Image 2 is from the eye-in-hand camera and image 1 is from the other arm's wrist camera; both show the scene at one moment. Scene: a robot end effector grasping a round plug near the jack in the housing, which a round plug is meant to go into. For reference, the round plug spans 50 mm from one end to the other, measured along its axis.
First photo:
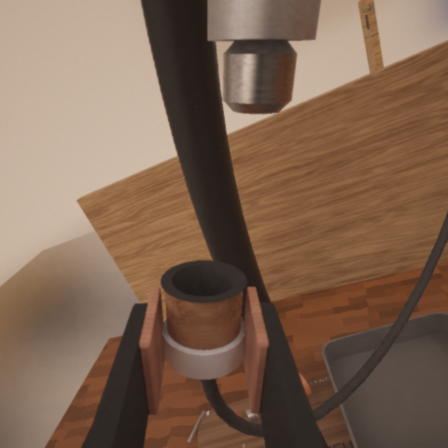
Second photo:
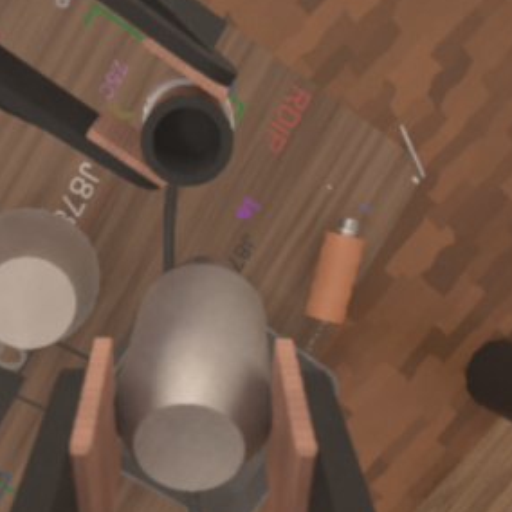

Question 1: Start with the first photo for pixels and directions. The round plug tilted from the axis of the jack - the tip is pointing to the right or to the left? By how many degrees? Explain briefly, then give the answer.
Tip at (256, 110)
20 mm back along its center line: (263, 5)
If it were straight, that would be at (262, 6)
The difference has a component of 0.1 px to the right
At about 4.76 px/mm, that's 0.1 / 4.76 = 0.0 mm
Its back end leans asin(0.0 / 20) = 0° that way
Final answer: 0°
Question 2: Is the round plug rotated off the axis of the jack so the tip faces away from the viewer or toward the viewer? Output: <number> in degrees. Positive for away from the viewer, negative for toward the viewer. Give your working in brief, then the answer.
If it were straight, the round plug would be seen about 87° from end-on
It's seen about 83° from end-on
Its back end leans 87 - 83 = 4° toward the viewer, so its tip points away from the viewer
Final answer: +4
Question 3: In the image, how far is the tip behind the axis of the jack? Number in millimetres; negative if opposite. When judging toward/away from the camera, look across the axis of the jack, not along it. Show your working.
The first photo: tip at (256, 110), jack at (203, 279)
The second photo: tip at (205, 288), jack at (187, 142)
Let g be the gap along the axis, d the offset away from the first photo's camera, and s the offset to the right in the first photo
s ≈ 11.8 mm
In the first photo it looks 40.7 mm out along the axis: 0.87 g + 0.49 d - 0.04 s = 40.7
In the second photo it looks 4.8 mm across the axis (right is positive): 0.81 d - 0.59 s = 4.8
Solving: g = 39.1 mm, d = 14.5 mm
Final answer: +14.5
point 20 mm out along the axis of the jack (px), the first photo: (203, 204)
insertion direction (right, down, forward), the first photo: [0.00, 0.88, 0.48]
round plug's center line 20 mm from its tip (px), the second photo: (200, 338)
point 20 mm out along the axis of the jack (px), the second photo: (186, 169)
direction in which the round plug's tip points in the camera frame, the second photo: [0.07, -0.47, 0.88]
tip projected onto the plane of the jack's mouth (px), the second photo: (203, 213)
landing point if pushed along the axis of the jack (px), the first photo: (246, 256)
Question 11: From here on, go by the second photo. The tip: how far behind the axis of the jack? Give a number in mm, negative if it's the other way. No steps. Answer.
+18.4
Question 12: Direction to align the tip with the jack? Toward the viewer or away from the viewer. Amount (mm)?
18.4 mm toward
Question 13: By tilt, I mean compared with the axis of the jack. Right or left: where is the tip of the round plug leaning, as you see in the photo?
right
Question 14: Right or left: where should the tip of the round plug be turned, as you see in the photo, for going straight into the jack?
left
